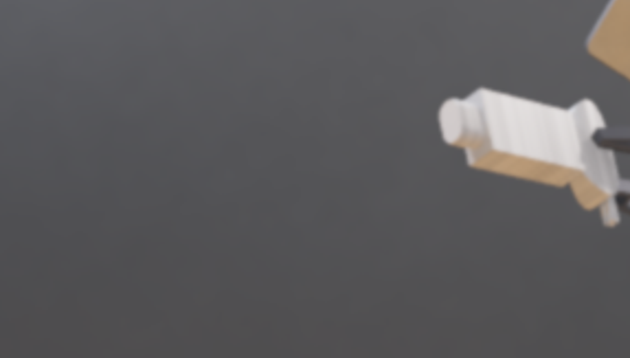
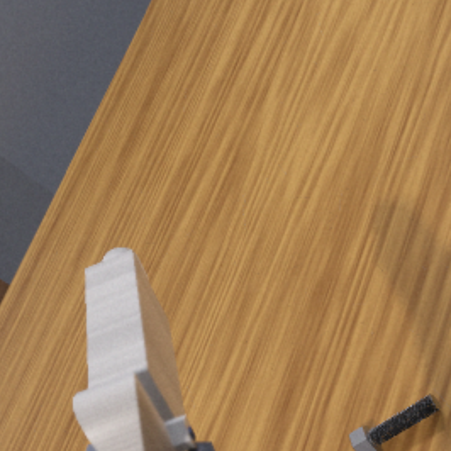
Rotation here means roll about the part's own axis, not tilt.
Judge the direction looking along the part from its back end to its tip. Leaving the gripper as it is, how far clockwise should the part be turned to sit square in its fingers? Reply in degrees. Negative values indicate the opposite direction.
+22
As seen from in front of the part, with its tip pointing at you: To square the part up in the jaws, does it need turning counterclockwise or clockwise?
Counterclockwise
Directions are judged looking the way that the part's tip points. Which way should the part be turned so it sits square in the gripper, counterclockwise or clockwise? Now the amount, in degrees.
Clockwise, 22°
